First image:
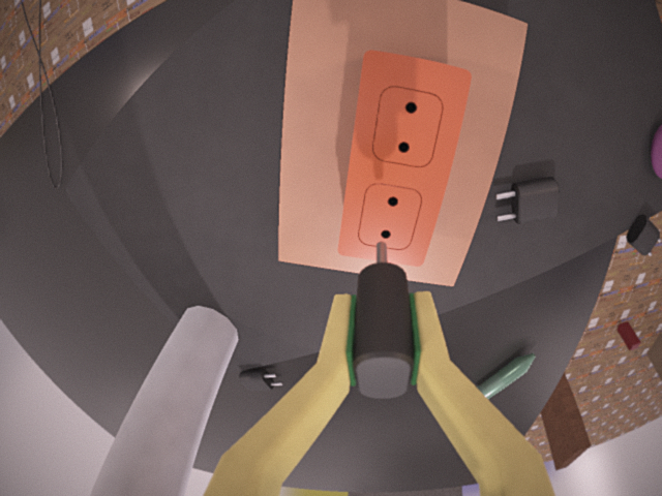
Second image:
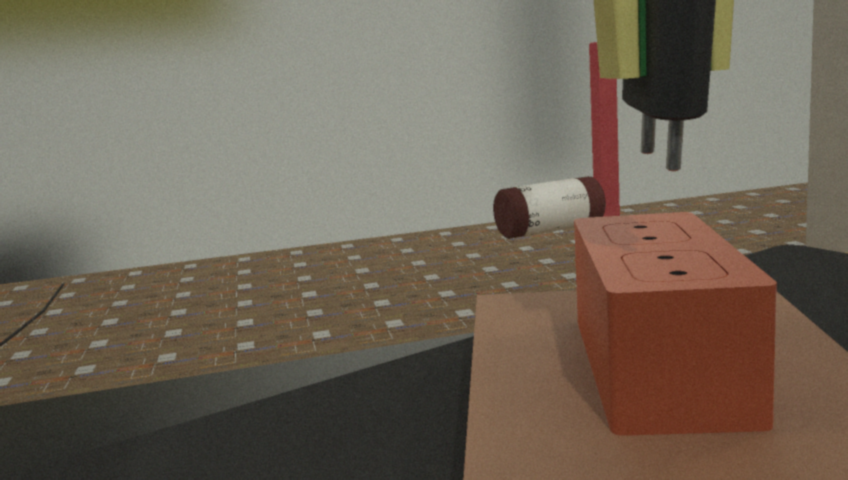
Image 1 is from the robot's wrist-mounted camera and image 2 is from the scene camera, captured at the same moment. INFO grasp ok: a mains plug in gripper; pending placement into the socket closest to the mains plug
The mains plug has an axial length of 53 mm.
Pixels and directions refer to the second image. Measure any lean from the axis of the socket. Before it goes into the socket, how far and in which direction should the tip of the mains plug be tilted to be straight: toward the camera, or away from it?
8° toward the camera
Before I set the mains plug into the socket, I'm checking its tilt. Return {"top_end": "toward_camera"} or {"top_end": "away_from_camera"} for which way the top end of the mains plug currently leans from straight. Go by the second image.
{"top_end": "toward_camera"}
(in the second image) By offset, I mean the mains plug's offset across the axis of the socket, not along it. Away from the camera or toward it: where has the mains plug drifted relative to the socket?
Toward it
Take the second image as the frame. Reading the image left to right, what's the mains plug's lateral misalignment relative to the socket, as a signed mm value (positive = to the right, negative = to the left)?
-3.3 mm
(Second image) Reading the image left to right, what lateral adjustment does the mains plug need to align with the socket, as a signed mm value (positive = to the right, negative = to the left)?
+3.3 mm
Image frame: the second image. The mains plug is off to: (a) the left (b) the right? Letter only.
a
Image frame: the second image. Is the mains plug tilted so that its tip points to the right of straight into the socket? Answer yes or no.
no
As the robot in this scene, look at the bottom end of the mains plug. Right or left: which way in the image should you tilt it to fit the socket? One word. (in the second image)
right
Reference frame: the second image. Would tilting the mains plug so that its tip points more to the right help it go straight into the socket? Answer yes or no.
yes
